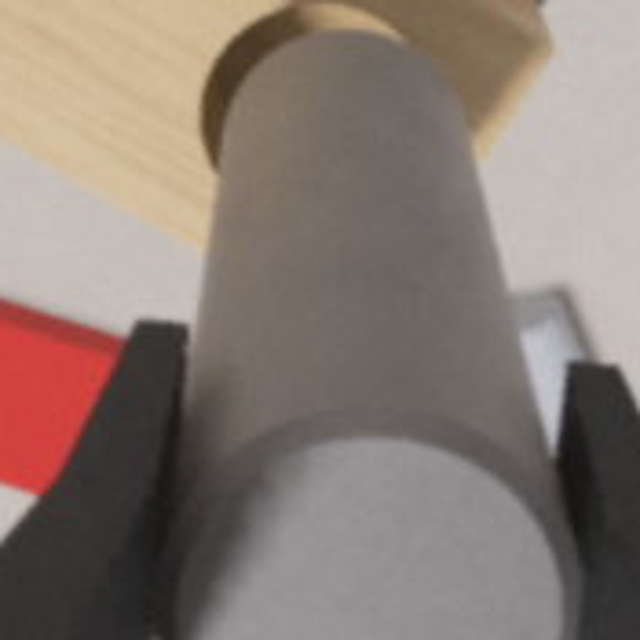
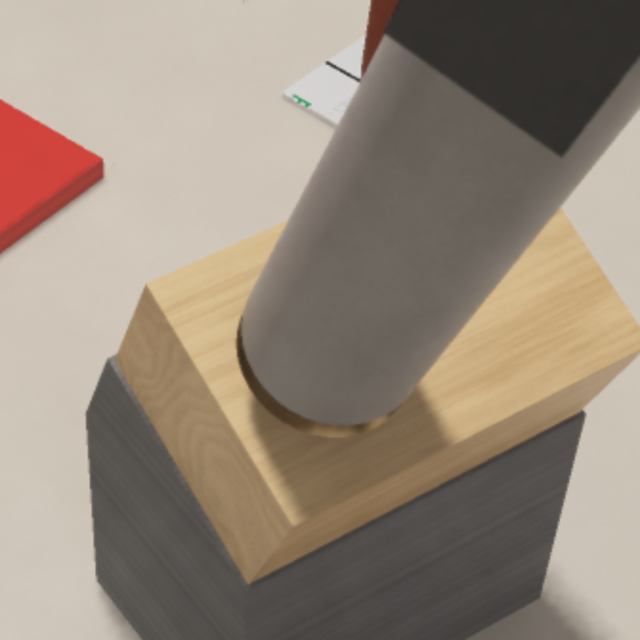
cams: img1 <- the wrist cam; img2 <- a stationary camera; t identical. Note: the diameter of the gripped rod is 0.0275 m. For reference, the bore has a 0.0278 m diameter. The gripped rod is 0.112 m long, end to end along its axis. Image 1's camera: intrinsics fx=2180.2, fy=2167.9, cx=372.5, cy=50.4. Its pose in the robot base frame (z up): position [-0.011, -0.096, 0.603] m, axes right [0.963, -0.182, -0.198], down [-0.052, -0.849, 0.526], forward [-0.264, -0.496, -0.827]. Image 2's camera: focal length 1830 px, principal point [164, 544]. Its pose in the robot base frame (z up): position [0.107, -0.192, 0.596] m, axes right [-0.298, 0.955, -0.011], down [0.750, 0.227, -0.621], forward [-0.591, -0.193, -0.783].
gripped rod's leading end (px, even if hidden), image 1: [345, 143]
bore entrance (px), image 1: [317, 118]
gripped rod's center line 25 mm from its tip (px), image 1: [348, 209]
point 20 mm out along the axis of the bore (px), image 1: [313, 165]
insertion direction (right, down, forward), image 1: [0.00, -0.23, 0.97]
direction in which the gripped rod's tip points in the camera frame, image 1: [-0.03, -0.23, 0.97]
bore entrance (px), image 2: [325, 352]
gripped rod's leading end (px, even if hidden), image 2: [331, 341]
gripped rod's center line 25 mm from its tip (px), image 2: [381, 264]
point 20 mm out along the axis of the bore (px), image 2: [364, 292]
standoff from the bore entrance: 9.5 mm
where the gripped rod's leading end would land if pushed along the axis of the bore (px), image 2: [313, 368]
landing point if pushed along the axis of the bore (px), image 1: [346, 121]
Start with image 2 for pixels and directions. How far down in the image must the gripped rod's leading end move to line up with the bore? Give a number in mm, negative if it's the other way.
-2.8
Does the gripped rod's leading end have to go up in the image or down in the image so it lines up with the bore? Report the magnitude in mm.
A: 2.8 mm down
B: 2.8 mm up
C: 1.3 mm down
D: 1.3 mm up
B
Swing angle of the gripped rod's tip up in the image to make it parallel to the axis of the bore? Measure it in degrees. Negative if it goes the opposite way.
-1
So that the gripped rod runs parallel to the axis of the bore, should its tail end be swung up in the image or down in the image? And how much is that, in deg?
1° up
